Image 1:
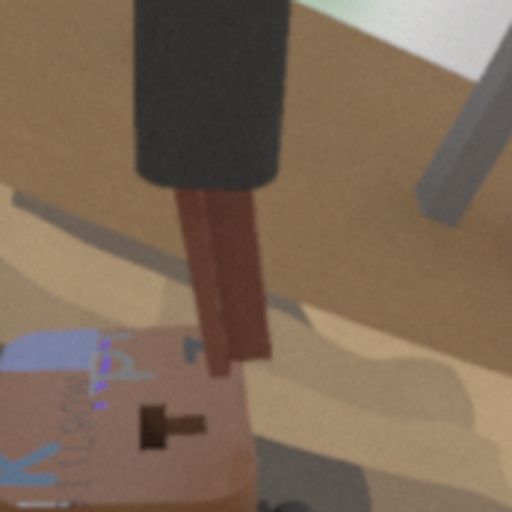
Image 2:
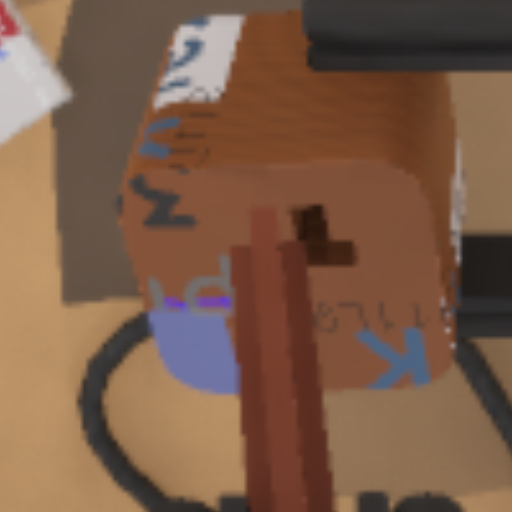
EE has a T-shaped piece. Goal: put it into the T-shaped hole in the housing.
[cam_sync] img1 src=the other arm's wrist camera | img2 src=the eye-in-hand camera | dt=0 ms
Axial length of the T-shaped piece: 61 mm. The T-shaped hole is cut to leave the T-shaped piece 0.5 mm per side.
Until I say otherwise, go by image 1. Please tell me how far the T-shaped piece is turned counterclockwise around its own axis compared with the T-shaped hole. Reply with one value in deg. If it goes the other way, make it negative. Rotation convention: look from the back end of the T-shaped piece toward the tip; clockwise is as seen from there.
-6
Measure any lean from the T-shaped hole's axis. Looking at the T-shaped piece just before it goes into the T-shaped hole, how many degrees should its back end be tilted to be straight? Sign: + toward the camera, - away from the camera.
-10°
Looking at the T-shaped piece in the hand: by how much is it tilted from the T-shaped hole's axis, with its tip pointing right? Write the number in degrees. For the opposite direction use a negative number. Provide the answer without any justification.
+5
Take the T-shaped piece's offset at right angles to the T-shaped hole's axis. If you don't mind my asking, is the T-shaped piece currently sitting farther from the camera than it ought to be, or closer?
farther
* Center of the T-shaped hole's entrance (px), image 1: x=172, y=425
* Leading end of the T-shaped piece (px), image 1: x=241, y=353
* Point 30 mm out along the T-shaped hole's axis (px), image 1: x=159, y=221
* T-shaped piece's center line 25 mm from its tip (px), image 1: x=217, y=198
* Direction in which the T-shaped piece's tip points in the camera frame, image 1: [0.14, 0.83, 0.54]
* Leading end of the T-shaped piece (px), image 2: x=265, y=234
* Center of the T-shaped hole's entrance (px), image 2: x=312, y=236
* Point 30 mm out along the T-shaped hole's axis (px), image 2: x=275, y=453
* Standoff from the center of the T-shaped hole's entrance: 9 mm
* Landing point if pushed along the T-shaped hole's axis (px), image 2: x=278, y=172
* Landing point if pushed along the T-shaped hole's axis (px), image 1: x=241, y=410
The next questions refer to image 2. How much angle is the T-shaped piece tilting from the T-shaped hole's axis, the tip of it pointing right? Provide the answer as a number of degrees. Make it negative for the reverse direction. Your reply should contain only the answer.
-11
